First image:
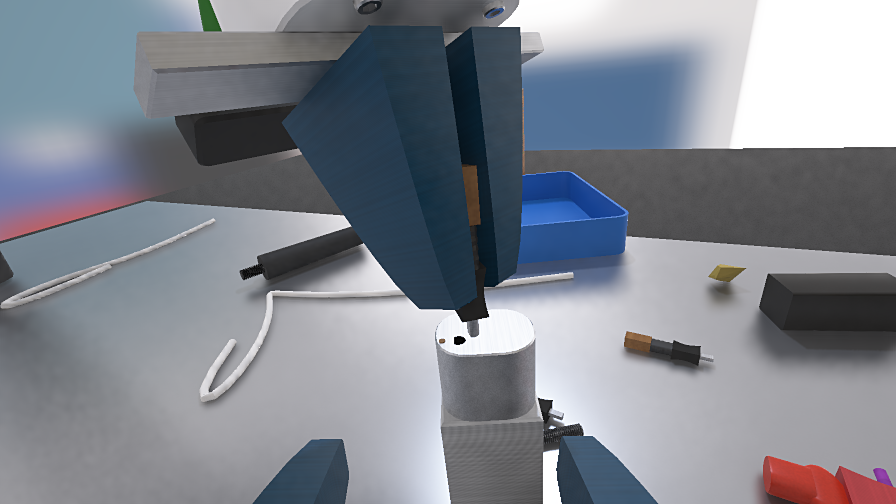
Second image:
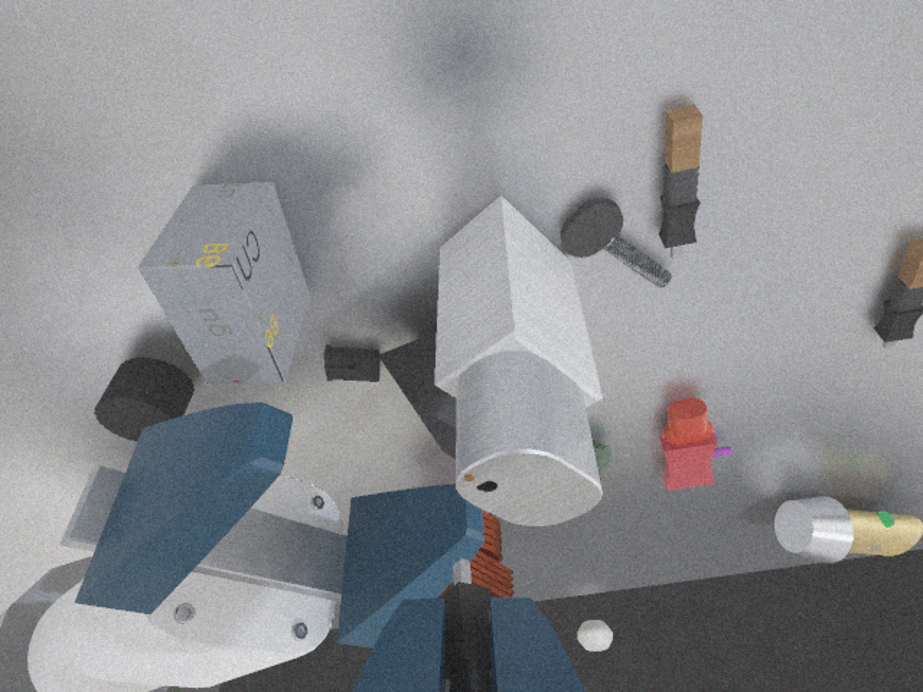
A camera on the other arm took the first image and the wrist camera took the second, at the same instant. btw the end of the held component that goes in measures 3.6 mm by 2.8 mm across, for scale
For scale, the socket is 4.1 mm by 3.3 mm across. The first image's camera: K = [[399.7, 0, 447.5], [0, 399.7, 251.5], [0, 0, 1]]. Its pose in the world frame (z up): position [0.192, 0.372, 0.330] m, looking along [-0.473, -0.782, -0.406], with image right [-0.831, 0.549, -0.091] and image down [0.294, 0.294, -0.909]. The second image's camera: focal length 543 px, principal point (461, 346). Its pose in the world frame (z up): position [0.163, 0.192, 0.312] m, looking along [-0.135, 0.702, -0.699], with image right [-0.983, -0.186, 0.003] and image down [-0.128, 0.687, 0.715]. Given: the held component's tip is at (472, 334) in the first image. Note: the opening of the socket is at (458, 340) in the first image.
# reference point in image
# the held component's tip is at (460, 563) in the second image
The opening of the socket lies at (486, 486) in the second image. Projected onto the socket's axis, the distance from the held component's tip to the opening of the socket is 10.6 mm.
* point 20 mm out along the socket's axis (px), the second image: (490, 589)
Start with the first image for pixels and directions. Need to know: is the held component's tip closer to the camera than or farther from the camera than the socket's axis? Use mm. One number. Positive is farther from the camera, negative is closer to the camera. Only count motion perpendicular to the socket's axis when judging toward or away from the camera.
-12
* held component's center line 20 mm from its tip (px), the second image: (469, 672)
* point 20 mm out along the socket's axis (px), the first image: (452, 283)
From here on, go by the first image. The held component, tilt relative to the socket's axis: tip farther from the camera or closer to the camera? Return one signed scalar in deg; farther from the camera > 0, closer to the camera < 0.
-6
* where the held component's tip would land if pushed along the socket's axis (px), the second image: (460, 514)
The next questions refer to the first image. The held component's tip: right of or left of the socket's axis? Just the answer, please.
right
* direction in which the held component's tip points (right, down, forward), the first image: [0.09, 0.95, 0.31]
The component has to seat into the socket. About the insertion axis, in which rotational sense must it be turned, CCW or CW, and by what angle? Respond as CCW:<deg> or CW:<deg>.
CW:15
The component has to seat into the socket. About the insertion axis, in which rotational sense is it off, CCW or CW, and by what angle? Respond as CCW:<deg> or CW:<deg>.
CCW:15
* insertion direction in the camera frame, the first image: [0.09, 0.91, 0.41]
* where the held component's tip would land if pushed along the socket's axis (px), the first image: (475, 365)
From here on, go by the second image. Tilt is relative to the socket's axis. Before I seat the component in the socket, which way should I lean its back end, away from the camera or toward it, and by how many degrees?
Away from the camera, by 4 degrees.
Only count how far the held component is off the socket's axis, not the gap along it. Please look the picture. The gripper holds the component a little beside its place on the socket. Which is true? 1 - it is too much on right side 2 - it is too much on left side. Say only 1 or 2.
2
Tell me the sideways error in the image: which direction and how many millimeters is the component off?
Left, 6 mm
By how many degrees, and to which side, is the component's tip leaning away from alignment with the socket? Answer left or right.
4 degrees, left
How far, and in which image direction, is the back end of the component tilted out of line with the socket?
4° to the right
